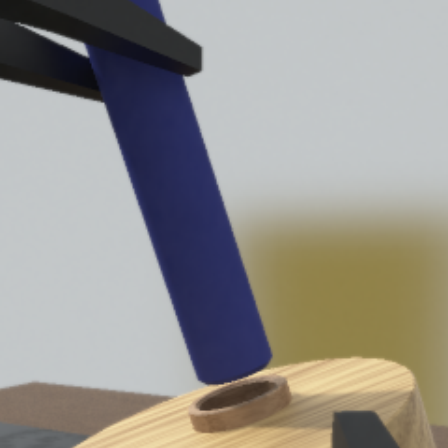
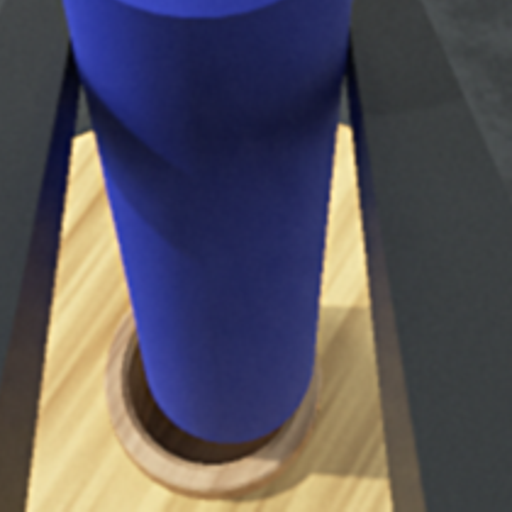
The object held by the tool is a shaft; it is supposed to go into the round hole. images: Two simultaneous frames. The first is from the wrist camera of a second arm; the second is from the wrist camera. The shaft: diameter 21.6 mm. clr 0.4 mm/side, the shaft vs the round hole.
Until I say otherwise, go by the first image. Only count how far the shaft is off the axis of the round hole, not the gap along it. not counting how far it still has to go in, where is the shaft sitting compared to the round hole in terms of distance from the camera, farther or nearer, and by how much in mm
nearer, 1 mm
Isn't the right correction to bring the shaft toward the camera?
No
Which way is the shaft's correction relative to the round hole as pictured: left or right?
Left
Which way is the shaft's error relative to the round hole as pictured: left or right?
Right
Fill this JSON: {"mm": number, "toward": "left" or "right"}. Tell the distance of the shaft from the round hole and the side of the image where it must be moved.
{"mm": 2, "toward": "left"}
